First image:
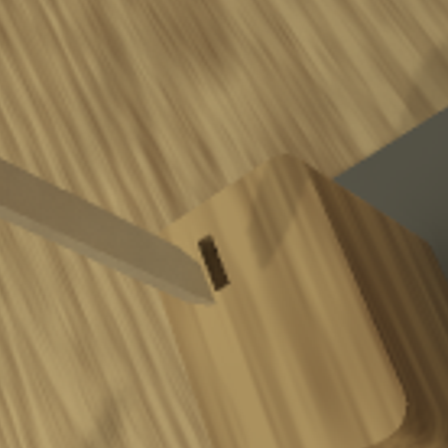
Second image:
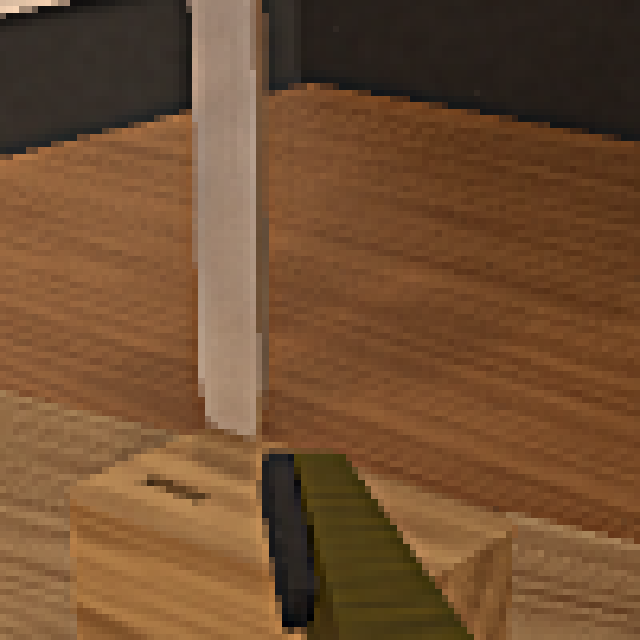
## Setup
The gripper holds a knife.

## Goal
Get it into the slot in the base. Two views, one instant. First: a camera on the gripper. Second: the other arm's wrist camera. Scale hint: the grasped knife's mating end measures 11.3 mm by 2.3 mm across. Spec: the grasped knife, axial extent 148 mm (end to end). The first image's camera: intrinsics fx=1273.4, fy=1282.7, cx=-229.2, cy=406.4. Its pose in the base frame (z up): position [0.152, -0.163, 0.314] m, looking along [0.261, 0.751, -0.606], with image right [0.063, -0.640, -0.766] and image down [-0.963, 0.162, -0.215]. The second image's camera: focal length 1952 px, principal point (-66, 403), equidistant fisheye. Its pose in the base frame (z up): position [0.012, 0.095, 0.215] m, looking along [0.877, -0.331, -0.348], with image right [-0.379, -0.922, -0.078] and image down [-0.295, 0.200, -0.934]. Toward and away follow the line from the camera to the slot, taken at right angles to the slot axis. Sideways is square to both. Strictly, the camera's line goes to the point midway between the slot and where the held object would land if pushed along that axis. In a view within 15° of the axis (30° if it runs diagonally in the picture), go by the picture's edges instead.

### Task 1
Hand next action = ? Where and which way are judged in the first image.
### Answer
Shift the knife 4.4 mm up in the image and 9.6 mm away from the camera. Then slide it straight in.
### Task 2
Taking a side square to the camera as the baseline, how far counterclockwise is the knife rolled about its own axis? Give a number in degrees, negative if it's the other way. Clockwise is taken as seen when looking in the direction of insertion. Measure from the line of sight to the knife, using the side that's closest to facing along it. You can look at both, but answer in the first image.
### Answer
-36
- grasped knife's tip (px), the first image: (205, 284)
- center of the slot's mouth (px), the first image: (213, 262)
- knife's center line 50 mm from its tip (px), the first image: (39, 206)
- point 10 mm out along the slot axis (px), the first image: (184, 247)
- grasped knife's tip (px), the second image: (233, 430)
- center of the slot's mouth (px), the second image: (174, 488)
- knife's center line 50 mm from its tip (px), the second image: (228, 94)
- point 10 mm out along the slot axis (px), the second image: (172, 427)
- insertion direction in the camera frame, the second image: [0.08, 0.93, 0.35]
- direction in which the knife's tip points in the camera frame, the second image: [0.06, 0.93, 0.36]
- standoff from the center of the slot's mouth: 11.4 mm
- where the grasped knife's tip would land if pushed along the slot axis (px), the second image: (234, 501)
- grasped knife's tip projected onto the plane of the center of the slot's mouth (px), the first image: (237, 300)
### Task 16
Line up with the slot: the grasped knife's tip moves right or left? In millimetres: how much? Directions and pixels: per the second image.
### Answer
left, 9.0 mm
